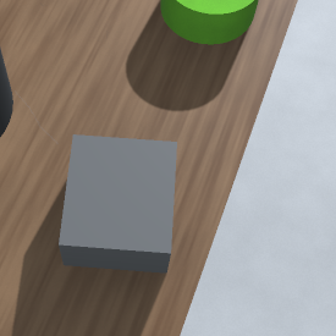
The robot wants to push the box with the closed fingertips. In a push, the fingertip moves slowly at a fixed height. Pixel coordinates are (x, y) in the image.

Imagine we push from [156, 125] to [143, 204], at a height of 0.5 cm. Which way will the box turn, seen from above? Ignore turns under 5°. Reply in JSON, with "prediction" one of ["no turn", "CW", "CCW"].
{"prediction": "CW"}
